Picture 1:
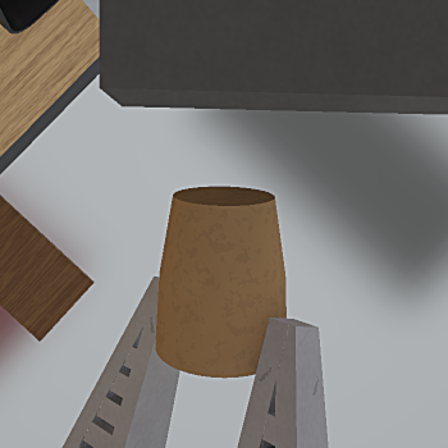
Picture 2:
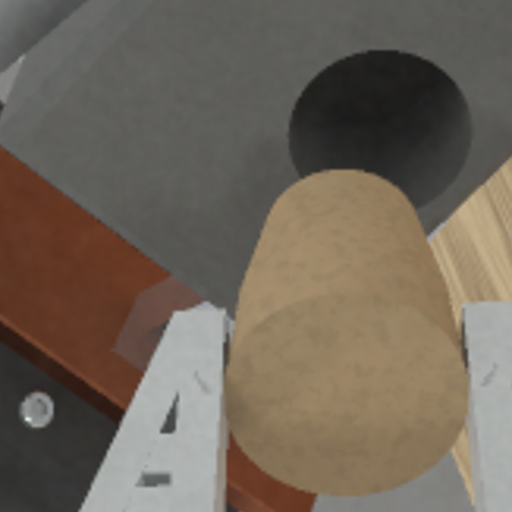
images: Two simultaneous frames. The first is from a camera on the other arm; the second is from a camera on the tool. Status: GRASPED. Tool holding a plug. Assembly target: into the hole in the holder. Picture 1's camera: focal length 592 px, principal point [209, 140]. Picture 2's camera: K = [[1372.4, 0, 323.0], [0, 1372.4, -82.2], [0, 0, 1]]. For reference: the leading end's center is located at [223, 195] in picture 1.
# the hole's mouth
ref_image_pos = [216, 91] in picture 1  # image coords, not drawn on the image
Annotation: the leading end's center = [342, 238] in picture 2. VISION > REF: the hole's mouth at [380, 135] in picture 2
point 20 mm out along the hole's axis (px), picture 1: [212, 220]
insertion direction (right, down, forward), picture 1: [0.03, -0.99, -0.16]
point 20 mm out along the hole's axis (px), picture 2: [400, 236]
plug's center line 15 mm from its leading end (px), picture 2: [344, 337]
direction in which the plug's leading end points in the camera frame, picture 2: [0.00, -0.34, 0.94]
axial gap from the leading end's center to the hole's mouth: 14.6 mm
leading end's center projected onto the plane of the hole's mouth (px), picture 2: [333, 164]
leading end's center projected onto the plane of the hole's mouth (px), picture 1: [227, 94]

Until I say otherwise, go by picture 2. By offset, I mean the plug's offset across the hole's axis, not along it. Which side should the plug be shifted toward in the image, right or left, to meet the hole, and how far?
Right, 5.2 mm

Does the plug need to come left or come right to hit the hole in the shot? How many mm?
Right, 5.2 mm

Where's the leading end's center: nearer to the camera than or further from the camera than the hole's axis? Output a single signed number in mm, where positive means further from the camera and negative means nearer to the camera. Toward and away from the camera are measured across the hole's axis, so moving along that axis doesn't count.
2.5

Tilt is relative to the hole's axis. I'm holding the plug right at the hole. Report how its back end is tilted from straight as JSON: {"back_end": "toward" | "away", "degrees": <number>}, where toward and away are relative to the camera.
{"back_end": "away", "degrees": 2}

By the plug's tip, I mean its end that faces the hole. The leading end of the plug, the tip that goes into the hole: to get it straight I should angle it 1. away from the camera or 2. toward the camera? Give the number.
1

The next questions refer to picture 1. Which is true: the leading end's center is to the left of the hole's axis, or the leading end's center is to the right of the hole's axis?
right

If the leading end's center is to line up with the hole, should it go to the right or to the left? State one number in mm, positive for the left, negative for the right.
1.6

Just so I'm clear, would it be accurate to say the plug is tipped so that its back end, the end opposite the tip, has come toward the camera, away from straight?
Yes

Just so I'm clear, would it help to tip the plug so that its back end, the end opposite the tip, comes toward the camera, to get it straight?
No
